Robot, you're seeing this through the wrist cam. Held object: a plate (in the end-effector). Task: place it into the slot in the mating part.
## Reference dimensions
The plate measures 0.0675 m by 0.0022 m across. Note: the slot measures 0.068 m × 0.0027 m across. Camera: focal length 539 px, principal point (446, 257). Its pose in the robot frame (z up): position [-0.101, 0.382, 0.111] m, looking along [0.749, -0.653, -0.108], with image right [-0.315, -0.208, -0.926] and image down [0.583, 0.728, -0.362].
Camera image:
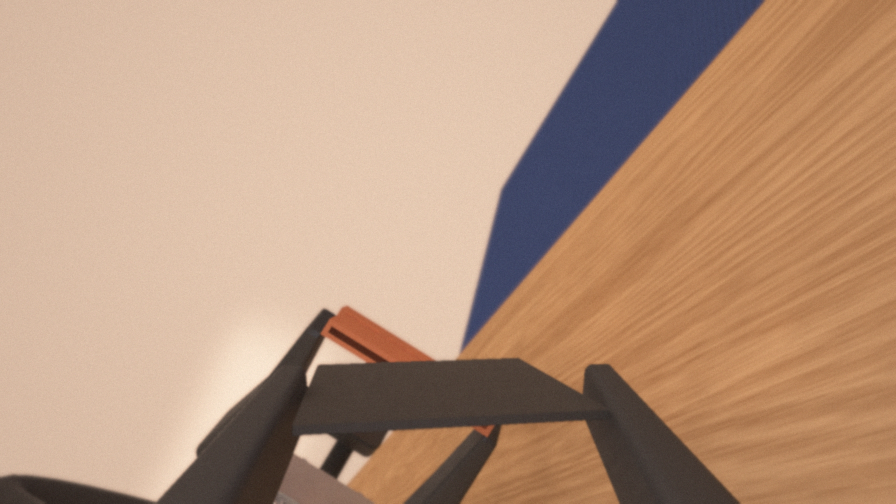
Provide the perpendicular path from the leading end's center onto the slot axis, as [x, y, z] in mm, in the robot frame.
[5.8, 7.0, 1.4]

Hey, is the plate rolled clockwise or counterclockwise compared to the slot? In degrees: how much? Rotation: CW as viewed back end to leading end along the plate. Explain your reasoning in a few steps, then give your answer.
Across its leading end, its midline runs from (319, 367) to (516, 360)
Matched to the slot, that would run from (335, 312) to (502, 412)
So it's rolled about 32° counterclockwise
Answer: 32° counterclockwise

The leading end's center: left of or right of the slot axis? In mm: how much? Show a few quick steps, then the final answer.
Leading end at (420, 364), slot at (408, 378)
Gap along the axis ≈ 16.7 mm
Pushed straight in, it lands at (421, 356)
Its miss has a component of 12.5 px right
Scale that way ≈ 2.74 px/mm
Offset = 12.5 / 2.74 = 4.6 mm
Answer: 4.6 mm right

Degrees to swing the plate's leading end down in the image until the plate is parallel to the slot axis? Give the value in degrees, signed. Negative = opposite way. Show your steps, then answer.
Leading end at (420, 364)
50 mm back along its center line: (444, 400)
If it were straight, that would be at (418, 400)
The difference has a component of 1.1 px down in the image
At about 4.14 px/mm, that's 1.1 / 4.14 = 0.3 mm
Its back end leans asin(0.3 / 50) = 0° that way
Answer: 0

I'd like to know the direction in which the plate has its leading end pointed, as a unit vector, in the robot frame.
[0.80, -0.60, 0.04]

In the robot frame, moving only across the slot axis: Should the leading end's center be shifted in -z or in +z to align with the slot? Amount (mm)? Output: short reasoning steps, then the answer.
Move right ≈ -4.6 mm, along [-0.29, -0.23, -0.93]
Move down in the image ≈ 8.0 mm, along [0.56, 0.74, -0.36]
z: -4.6 × -0.93 + 8.0 × -0.36 = 1.4 mm
Answer: 1.4 mm +z

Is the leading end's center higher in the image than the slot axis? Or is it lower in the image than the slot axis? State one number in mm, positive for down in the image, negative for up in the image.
-8.0

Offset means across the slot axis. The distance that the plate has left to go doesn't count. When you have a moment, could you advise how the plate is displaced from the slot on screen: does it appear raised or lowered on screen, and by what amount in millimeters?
Raised, 8.0 mm

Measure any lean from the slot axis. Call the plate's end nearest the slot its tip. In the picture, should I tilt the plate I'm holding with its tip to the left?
No

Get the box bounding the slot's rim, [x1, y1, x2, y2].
[328, 326, 488, 429]

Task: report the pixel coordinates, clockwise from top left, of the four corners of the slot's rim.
(332, 326), (488, 423), (485, 429), (328, 332)

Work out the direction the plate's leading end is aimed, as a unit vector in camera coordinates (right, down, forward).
[-0.16, 0.02, 0.99]
